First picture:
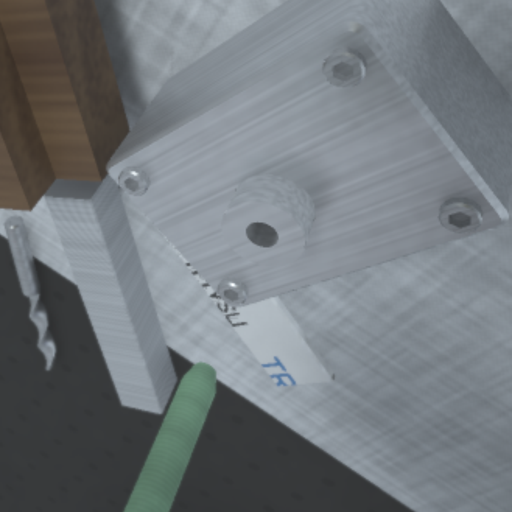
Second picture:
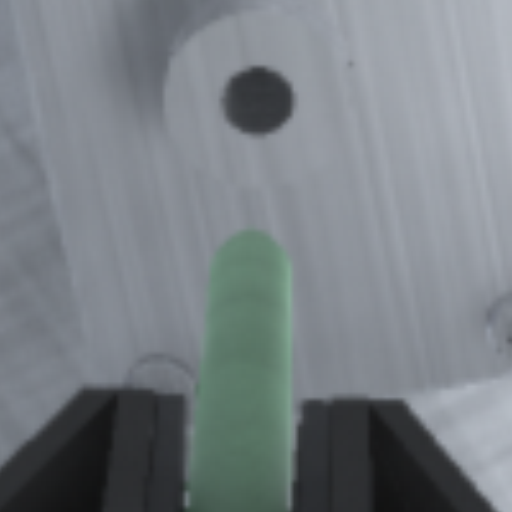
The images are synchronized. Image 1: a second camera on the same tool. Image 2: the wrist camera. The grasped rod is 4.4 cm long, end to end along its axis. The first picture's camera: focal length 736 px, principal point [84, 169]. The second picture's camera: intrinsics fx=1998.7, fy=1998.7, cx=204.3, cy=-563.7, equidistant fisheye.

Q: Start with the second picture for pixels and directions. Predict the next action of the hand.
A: It's lined up and straight, so push it straight in.
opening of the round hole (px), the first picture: [261, 234]
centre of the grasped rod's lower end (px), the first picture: [205, 370]
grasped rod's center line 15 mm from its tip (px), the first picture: [168, 459]
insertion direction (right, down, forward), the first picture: [0.43, -0.59, 0.68]
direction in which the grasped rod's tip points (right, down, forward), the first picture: [0.43, -0.59, 0.68]
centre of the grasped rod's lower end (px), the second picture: [251, 252]
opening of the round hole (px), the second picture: [257, 101]
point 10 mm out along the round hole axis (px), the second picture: [255, 144]
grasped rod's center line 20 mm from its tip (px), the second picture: [244, 394]
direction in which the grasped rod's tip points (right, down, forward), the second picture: [0.04, 0.01, 1.00]
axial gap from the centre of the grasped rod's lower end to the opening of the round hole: 30.2 mm
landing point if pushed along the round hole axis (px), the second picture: [259, 101]
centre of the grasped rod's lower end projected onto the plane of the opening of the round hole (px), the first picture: [261, 234]
